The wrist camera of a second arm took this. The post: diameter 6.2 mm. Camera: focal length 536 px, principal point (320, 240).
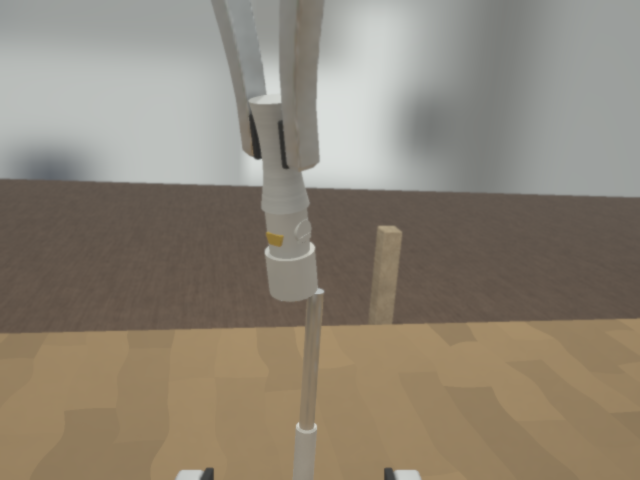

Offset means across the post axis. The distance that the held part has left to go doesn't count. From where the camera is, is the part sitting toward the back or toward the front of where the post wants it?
front
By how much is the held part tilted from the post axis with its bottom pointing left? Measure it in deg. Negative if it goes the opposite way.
-7
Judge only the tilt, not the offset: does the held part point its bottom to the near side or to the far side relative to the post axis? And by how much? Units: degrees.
9° to the far side
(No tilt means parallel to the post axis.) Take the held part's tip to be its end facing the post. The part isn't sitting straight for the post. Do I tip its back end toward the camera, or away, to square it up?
Away
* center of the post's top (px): (315, 291)
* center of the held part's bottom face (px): (293, 289)
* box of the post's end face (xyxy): [307, 287, 323, 294]
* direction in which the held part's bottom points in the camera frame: [0.07, 0.90, 0.43]
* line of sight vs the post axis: 69°
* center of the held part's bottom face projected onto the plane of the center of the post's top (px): (293, 298)
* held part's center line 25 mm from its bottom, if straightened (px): (297, 220)
